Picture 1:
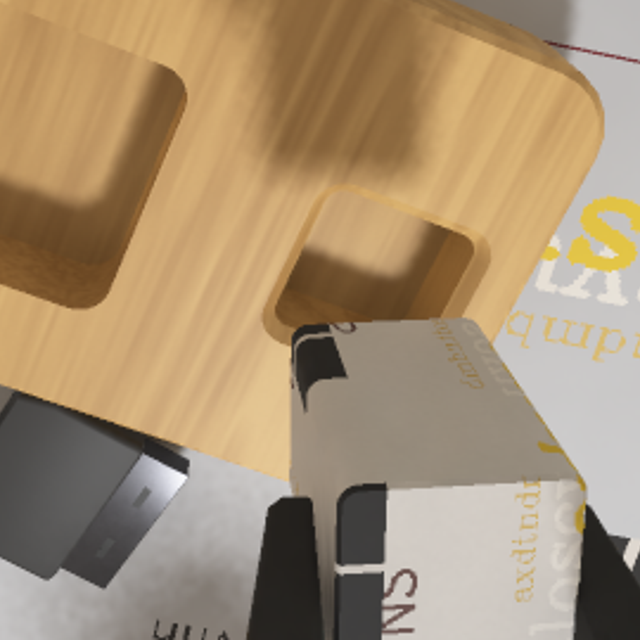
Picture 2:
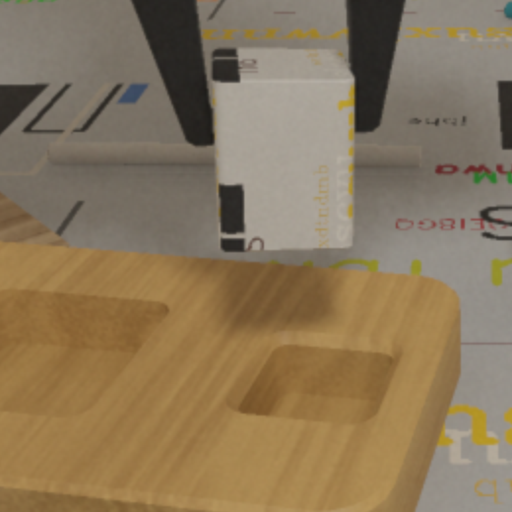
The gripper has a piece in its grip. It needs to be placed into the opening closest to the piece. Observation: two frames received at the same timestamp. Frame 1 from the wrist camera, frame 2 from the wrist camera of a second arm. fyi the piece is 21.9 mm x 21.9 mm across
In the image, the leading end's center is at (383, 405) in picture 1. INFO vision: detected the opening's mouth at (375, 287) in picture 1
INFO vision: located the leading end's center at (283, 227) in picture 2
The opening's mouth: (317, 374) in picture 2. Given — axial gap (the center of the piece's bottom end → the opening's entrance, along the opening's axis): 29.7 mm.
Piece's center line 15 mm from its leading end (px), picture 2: (282, 143)
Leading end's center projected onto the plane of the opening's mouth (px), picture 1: (352, 275)
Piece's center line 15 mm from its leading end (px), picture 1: (417, 490)

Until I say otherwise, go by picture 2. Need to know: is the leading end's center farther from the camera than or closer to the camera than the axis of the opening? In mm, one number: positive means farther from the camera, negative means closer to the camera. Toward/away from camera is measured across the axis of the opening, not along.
1.8

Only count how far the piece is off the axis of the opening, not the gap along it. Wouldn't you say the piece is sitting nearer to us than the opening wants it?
No
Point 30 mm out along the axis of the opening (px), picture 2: (304, 228)
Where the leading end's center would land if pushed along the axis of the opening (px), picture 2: (297, 370)
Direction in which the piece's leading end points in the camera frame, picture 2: [-0.05, 0.91, 0.40]

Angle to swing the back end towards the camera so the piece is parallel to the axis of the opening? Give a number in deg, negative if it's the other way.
5

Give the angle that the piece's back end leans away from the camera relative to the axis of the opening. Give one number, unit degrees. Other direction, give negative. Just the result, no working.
5

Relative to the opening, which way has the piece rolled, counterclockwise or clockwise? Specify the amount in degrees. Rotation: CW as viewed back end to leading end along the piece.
22° counterclockwise

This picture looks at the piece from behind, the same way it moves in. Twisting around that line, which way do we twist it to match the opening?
Clockwise.
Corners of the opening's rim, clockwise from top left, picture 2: (276, 334), (395, 345), (363, 418), (232, 405)
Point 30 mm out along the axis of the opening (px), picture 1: (412, 421)

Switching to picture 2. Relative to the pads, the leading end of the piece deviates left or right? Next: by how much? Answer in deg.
5° left

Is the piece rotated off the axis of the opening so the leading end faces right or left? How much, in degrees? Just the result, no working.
4° left
